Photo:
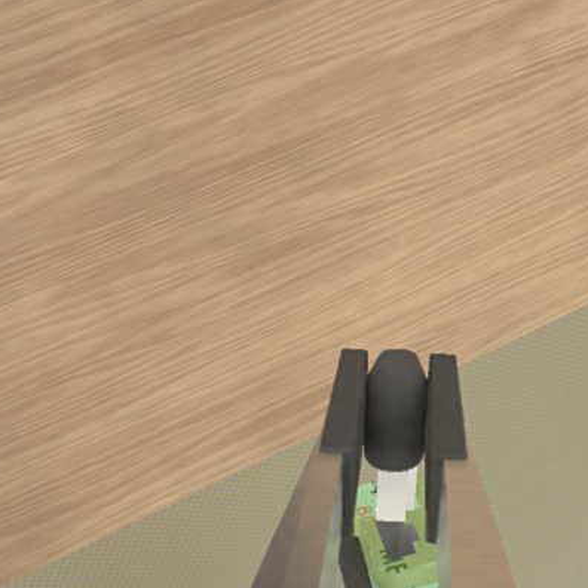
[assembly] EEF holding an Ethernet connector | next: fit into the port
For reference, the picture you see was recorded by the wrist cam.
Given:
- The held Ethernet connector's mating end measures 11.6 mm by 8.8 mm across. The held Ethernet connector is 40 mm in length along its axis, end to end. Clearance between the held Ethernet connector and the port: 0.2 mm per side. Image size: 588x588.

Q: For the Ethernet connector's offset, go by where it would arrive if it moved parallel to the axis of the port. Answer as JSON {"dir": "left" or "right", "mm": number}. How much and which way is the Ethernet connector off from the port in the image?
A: {"dir": "left", "mm": 1.5}

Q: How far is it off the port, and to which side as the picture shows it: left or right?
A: 1.5 mm to the left

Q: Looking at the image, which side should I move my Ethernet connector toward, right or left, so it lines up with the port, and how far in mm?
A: Right, 1.5 mm

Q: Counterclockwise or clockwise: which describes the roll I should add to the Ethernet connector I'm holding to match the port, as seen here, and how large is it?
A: Counterclockwise, 18°.

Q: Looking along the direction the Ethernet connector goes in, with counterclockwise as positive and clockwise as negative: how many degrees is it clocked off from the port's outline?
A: -18°
